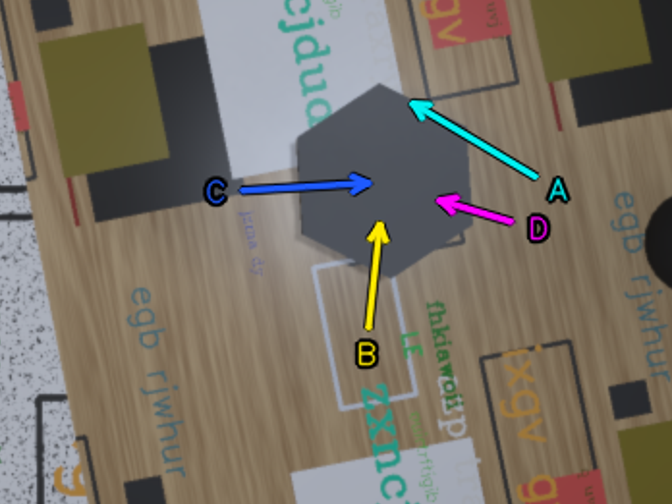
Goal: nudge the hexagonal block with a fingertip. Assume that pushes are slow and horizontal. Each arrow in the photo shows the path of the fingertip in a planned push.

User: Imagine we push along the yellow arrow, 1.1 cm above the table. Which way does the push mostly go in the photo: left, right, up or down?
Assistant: up

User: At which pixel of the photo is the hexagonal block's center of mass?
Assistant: [381, 182]

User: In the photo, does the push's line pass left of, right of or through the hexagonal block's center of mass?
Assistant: Through it

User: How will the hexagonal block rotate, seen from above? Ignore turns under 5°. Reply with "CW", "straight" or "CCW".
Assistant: straight
